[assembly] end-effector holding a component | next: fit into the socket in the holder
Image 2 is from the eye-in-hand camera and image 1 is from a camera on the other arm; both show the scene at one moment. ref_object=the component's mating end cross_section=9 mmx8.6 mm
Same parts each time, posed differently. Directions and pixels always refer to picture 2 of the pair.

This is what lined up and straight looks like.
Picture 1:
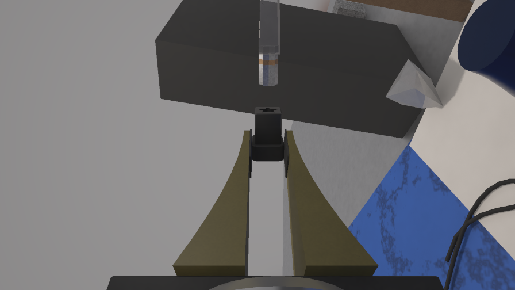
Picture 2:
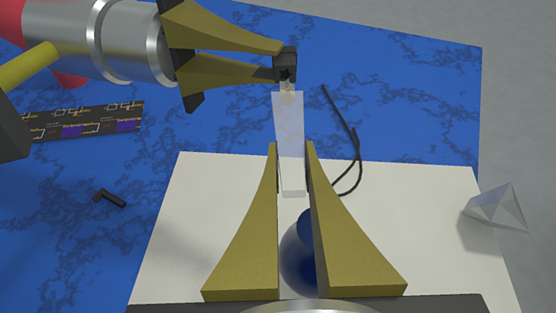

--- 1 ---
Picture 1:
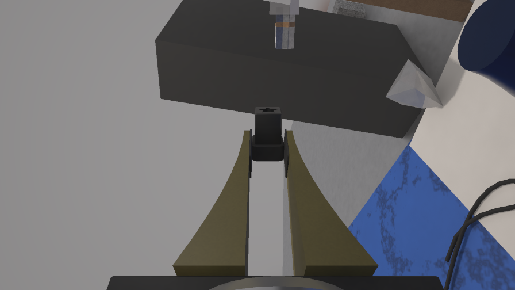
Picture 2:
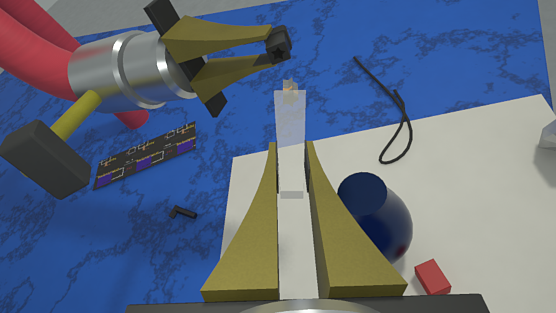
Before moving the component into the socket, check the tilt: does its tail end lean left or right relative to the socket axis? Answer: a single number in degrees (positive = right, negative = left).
-2
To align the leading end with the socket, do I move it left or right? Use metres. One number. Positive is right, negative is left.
-0.0057
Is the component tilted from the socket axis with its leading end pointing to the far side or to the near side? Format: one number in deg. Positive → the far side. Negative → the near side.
-1
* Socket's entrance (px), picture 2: (278, 53)
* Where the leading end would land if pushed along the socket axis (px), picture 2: (287, 61)
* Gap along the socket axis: 0.0287 m
